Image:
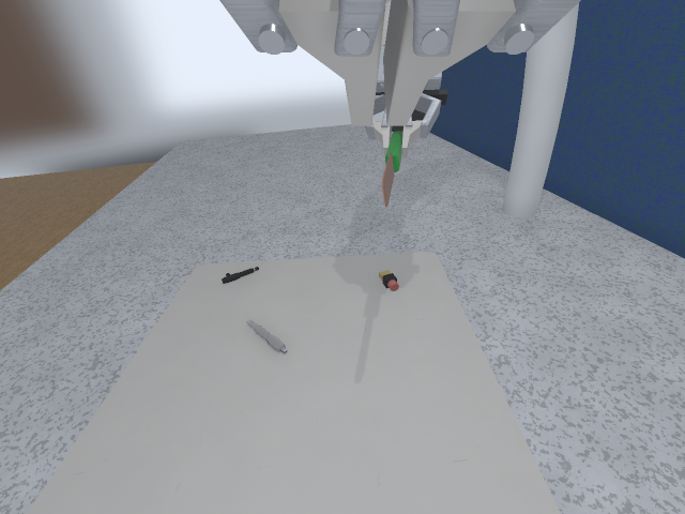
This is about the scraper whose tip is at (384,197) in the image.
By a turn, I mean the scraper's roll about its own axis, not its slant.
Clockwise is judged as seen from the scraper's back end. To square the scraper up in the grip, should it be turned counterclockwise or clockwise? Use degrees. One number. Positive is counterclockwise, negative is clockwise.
7
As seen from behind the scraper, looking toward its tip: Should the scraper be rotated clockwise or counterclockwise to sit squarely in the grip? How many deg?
7° counterclockwise
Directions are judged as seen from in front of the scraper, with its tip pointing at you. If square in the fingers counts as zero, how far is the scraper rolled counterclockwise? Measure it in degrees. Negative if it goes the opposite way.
7
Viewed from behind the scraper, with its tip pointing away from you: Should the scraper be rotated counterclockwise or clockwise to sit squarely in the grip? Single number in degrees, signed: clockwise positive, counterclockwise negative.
-7
